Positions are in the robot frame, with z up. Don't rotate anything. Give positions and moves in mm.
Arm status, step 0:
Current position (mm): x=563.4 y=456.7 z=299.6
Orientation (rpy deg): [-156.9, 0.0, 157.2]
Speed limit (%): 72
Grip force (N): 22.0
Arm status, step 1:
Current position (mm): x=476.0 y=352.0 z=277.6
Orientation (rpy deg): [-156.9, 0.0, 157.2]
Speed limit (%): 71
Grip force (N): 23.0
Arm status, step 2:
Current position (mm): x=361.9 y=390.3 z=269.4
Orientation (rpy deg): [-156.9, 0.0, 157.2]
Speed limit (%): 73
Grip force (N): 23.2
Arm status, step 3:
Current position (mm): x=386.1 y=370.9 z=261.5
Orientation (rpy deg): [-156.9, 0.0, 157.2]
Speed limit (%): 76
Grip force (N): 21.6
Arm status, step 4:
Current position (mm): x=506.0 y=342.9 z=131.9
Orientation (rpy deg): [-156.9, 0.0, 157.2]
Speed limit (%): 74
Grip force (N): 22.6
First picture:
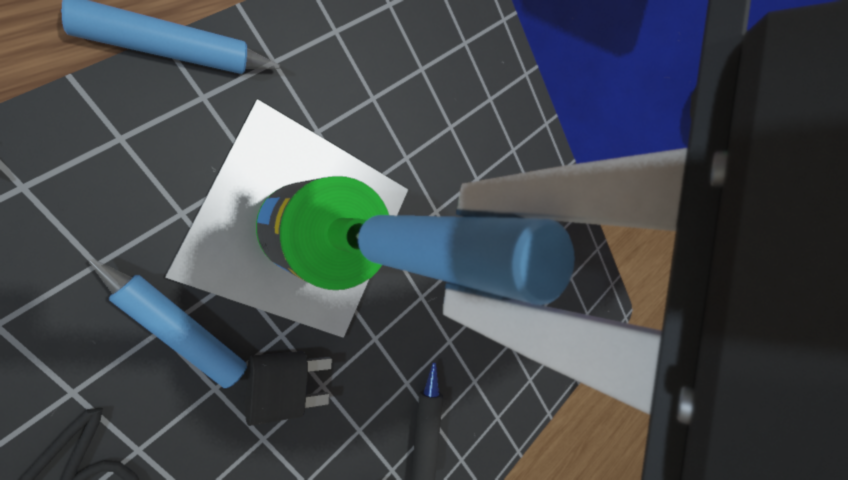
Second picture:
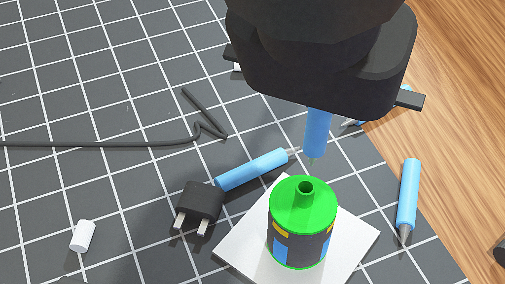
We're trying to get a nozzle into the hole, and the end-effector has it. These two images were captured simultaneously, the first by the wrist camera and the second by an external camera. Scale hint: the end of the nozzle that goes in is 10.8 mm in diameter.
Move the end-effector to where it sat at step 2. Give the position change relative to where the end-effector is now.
x=-144.1 y=47.4 z=137.5
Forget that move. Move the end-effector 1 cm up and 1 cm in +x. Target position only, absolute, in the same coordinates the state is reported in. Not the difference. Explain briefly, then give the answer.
Now at x=506.0 y=342.9 z=131.9
Move by x=10.0 y=0.0 z=10.0
x: 506.0 + 10.0 = 516.0
y: 342.9 + 0.0 = 342.9
z: 131.9 + 10.0 = 141.9
So: x=516.0 y=342.9 z=141.9
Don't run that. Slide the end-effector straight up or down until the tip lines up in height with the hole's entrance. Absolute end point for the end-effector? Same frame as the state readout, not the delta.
x=506.0 y=342.9 z=113.2
